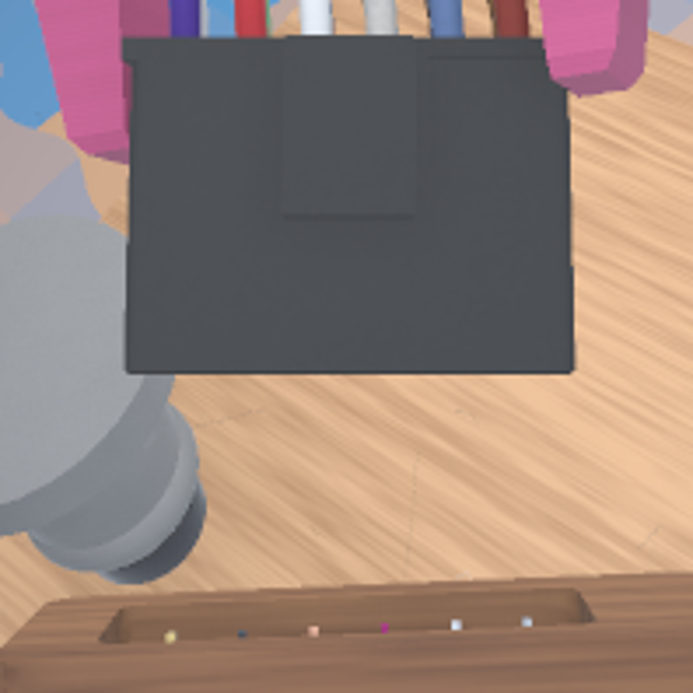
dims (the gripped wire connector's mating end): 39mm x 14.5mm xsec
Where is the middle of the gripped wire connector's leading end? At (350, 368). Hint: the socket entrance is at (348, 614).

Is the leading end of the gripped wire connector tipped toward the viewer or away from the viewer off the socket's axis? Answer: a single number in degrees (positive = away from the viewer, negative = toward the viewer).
0
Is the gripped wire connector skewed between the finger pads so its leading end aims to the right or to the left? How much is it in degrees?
7 degrees left
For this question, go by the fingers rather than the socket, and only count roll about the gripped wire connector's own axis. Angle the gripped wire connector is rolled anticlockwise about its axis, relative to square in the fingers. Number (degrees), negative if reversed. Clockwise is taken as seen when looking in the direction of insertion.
+19
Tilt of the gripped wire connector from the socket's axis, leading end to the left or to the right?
left
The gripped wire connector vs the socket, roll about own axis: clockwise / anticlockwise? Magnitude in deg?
1 degree clockwise
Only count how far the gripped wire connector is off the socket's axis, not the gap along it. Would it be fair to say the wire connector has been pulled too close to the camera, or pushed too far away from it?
pushed
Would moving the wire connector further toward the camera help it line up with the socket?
Yes
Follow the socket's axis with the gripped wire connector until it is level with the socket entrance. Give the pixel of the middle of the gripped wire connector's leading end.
(358, 595)
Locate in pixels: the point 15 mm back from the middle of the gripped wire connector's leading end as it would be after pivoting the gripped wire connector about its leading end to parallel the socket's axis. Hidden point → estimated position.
(344, 199)
